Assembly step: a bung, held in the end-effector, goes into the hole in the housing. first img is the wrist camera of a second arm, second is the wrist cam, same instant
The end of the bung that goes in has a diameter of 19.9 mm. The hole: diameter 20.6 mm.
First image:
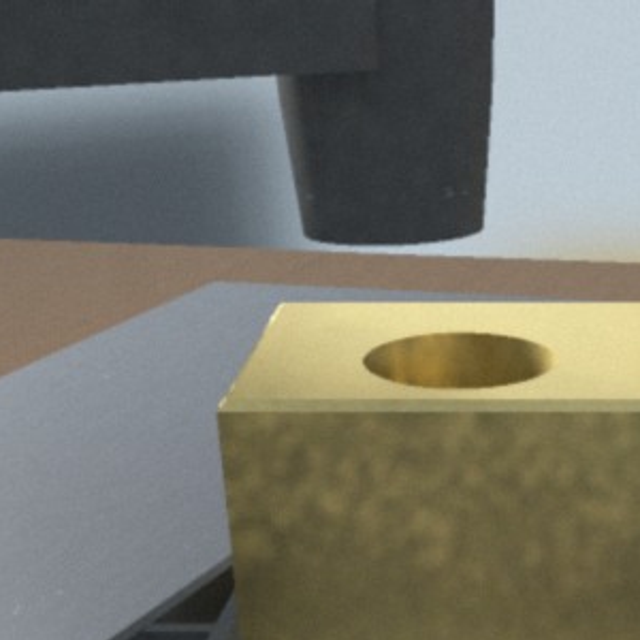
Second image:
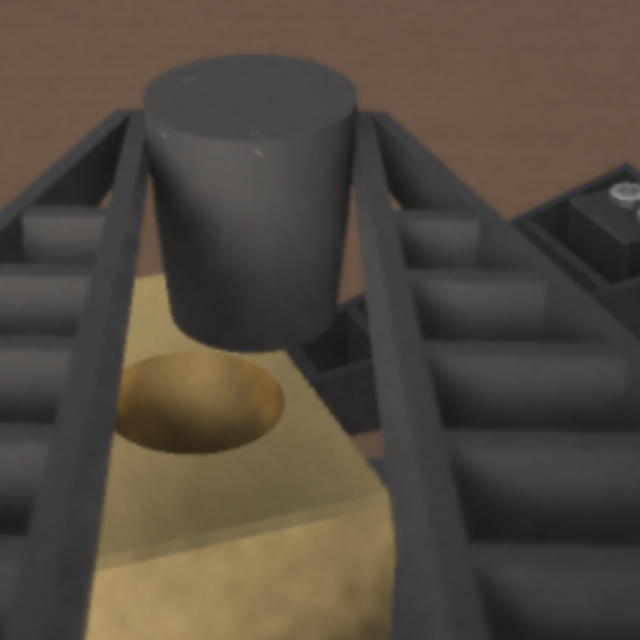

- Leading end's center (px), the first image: (394, 230)
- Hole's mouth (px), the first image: (459, 358)
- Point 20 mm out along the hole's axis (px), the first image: (457, 162)
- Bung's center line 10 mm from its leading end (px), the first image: (387, 121)
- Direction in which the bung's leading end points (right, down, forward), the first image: [0.02, 0.90, 0.42]
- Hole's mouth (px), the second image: (192, 400)
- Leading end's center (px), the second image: (253, 306)
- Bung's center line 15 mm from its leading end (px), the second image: (251, 179)
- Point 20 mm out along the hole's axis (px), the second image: (191, 240)
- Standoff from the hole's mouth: 14.4 mm
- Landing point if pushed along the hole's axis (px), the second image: (252, 421)
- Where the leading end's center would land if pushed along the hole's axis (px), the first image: (399, 372)
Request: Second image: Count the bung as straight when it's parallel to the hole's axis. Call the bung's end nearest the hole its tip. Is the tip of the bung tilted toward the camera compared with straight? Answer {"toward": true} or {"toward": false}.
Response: {"toward": false}
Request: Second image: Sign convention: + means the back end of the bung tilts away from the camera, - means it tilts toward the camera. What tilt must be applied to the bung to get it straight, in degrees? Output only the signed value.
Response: +2
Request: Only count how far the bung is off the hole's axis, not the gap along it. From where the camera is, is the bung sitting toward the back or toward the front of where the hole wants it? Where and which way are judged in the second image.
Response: front
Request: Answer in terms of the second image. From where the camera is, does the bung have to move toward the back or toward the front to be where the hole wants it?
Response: back
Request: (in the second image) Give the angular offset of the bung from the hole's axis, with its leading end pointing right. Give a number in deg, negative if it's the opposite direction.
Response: 1
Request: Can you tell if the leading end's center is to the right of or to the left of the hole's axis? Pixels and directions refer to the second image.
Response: Right
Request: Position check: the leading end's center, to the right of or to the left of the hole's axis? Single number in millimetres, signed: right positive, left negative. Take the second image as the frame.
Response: 6.6
